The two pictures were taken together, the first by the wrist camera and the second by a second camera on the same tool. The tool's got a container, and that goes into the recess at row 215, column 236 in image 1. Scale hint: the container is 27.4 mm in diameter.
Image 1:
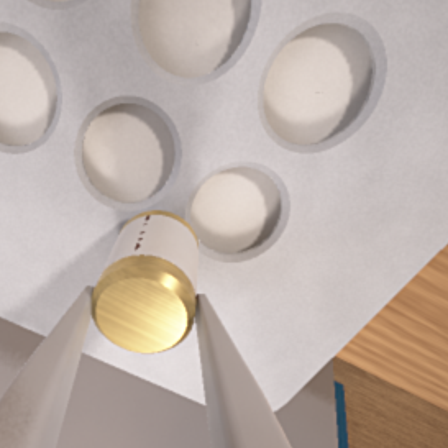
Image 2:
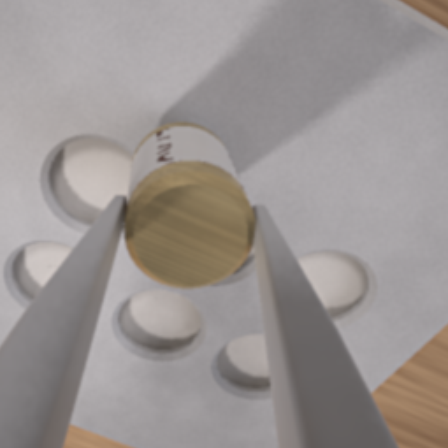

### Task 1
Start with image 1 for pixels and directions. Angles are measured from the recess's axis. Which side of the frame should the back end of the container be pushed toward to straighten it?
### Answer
Right

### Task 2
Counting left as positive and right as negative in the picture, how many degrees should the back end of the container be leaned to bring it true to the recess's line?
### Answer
-7°

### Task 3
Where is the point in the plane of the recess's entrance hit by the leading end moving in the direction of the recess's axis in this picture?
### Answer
(158, 241)

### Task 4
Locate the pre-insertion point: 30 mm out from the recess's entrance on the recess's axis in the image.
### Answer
(255, 249)

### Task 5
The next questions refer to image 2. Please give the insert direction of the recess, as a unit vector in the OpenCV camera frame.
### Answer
[0.08, -0.52, 0.85]

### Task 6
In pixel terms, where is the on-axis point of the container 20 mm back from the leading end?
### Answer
(184, 197)

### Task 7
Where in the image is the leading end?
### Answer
(180, 169)

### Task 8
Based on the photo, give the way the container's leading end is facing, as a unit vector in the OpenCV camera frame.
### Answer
[-0.02, -0.46, 0.89]

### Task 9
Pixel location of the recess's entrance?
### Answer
(95, 188)

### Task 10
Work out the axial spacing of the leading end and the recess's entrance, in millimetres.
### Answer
5.7 mm

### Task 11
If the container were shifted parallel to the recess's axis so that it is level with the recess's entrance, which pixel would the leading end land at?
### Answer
(181, 161)

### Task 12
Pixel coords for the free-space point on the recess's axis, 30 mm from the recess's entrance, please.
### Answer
(72, 241)

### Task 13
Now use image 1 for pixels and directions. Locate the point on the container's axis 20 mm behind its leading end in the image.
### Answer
(150, 276)

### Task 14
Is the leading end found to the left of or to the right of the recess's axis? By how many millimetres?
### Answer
left, 27.5 mm

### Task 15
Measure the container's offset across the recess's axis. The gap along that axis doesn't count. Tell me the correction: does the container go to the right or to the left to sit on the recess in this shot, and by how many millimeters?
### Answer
To the right, 27.5 millimeters

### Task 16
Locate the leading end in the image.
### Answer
(157, 247)

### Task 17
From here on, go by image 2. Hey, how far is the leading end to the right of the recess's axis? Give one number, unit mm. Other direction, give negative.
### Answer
21.9

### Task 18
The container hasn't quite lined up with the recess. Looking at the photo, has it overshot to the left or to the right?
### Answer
It has overshot to the right.

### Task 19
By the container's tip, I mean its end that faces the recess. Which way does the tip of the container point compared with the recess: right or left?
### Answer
Left

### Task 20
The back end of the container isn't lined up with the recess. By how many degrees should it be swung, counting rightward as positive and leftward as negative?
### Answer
-4°
